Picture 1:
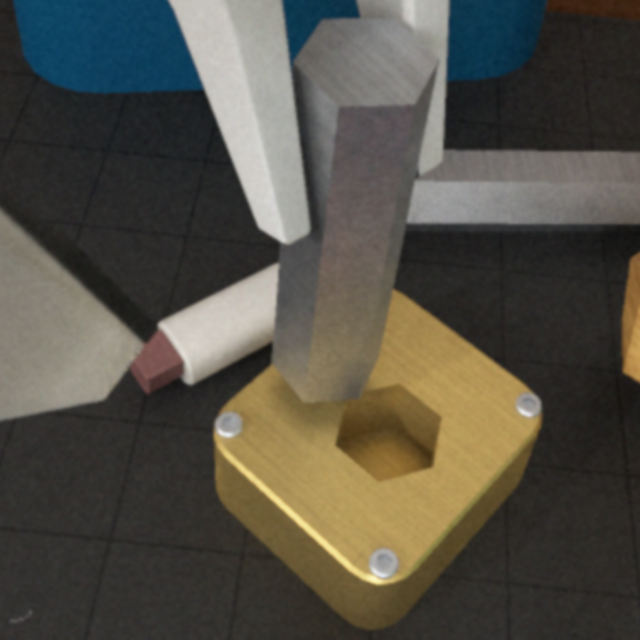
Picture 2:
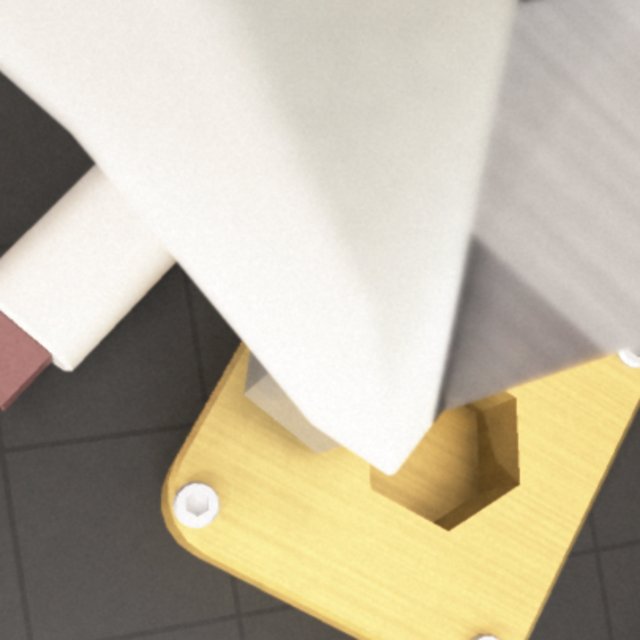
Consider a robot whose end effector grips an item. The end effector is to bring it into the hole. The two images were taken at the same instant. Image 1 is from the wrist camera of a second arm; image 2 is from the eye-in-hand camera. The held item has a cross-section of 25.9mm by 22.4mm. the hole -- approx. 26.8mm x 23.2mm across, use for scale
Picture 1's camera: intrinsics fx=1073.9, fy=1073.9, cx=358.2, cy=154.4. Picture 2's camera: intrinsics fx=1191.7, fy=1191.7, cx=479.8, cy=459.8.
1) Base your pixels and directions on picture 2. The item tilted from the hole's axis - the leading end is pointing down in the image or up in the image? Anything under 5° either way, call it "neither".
neither
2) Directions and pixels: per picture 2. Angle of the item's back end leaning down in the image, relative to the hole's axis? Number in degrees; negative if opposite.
1.0
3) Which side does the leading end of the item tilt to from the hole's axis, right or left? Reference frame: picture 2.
Left
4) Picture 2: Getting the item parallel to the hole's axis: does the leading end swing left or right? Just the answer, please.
Right
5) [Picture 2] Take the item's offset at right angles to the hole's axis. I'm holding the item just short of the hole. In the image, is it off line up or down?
up
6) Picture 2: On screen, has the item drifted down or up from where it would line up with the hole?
Up
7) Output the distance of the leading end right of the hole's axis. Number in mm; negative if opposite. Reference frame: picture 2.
-18.6
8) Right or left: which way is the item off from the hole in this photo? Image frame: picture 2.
It's off to the left.
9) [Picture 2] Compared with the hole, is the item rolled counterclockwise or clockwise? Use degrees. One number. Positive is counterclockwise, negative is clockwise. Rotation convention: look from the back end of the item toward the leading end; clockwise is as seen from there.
-10.1
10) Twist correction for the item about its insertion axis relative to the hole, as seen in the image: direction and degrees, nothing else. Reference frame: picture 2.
counterclockwise 10.1°
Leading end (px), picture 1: (326, 359)
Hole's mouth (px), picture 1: (389, 430)
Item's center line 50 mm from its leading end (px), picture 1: (344, 226)
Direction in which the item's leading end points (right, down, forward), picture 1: [-0.10, 0.68, 0.73]
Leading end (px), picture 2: (330, 362)
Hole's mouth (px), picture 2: (444, 442)
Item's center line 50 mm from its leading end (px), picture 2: (432, 293)
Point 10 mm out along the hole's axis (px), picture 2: (463, 435)
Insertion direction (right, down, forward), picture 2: [-0.29, 0.08, 0.95]
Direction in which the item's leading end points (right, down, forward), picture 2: [-0.32, 0.06, 0.95]
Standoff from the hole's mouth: 7.4 mm
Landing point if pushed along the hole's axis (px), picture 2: (322, 370)
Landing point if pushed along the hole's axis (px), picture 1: (324, 376)
